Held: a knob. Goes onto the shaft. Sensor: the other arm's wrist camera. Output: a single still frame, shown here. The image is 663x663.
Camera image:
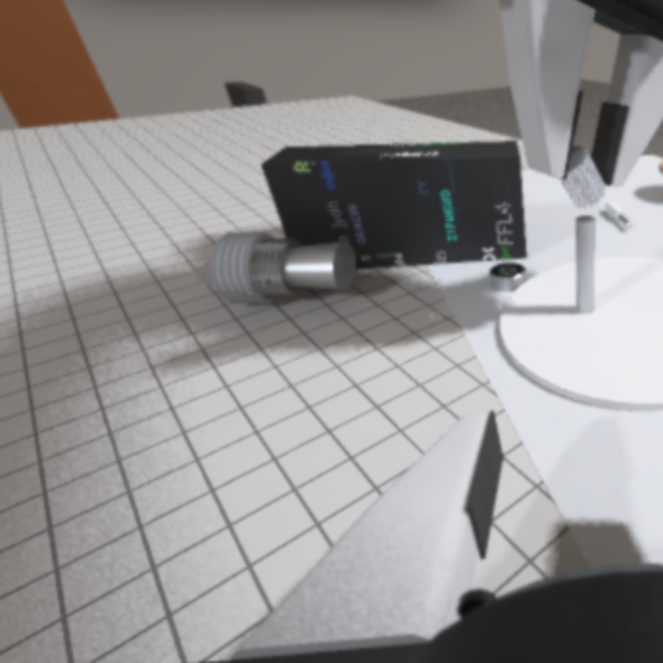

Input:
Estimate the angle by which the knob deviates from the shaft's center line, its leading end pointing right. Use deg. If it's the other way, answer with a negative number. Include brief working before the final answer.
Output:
Leading end at (589,194)
10 mm back along its center line: (579,176)
If it were straight, that would be at (589,169)
The difference has a component of 10.4 px left
At about 2.56 px/mm, that's 10.4 / 2.56 = 4.1 mm
Its tail end leans asin(4.1 / 10) = 24° that way, so its leading end points right
Answer: 24

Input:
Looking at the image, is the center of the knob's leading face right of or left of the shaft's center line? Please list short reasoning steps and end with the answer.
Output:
Leading end at (589,194), shaft at (585,218)
Gap along the axis ≈ 11.1 mm
Pushed straight on, it lands at (589,220)
Its miss has a component of 3.7 px right
Scale that way ≈ 2.39 px/mm
Offset = 3.7 / 2.39 = 1.5 mm
Answer: Right

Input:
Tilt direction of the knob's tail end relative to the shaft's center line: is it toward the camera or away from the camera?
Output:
Toward
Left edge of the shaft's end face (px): (575,218)
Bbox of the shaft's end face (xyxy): [575, 215, 595, 222]
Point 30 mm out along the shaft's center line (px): (585,144)
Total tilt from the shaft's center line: 35°
